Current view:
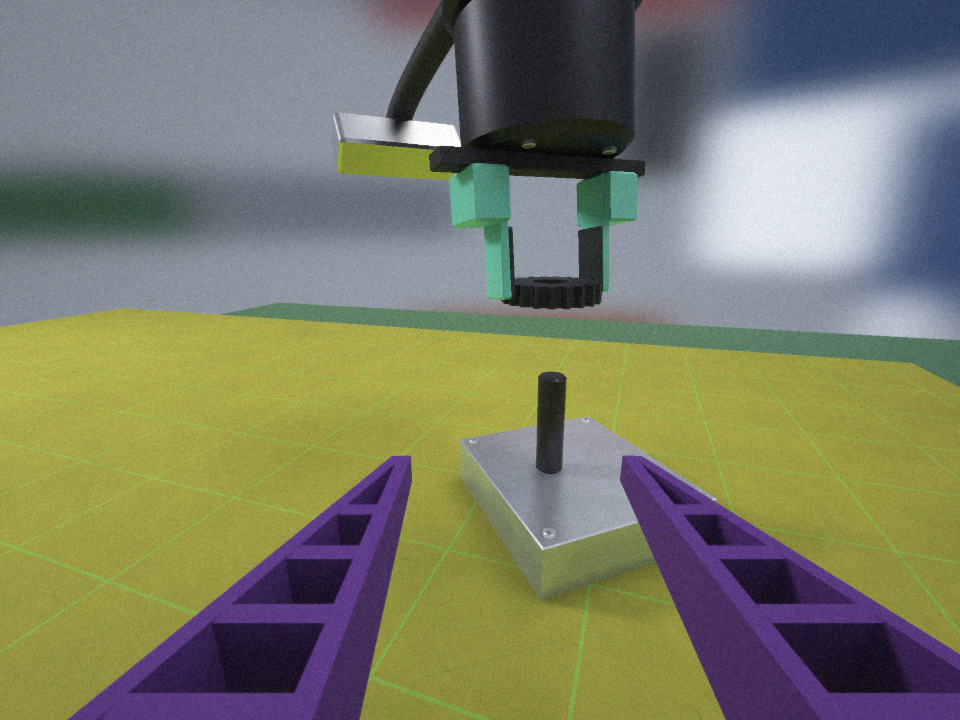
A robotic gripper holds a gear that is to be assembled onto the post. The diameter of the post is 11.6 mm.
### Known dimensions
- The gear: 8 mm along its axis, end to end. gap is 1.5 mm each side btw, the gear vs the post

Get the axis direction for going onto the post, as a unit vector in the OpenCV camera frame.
[0.01, 0.96, 0.28]
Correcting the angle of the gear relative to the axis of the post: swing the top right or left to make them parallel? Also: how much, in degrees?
0°
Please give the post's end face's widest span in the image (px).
24 px
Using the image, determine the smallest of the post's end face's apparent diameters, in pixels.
7 px
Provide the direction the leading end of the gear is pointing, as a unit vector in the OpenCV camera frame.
[0.01, 0.96, 0.28]
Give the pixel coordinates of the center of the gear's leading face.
(550, 301)
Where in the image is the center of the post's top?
(552, 375)
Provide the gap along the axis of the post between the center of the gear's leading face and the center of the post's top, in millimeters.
30 mm
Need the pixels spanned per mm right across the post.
2.5
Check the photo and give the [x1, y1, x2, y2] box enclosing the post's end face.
[540, 371, 564, 379]
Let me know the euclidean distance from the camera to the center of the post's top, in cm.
18.3 cm
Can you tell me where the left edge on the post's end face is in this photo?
(540, 374)
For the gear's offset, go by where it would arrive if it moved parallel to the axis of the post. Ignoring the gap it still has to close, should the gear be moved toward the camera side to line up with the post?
Yes
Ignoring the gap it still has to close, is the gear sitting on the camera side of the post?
No
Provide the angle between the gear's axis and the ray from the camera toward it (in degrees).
81°
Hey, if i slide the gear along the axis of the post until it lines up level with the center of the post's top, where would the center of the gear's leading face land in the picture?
(547, 371)
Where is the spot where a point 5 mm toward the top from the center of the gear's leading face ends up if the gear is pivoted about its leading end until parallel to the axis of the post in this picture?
(550, 288)
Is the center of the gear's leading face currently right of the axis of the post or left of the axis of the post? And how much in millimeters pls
left, 2 mm
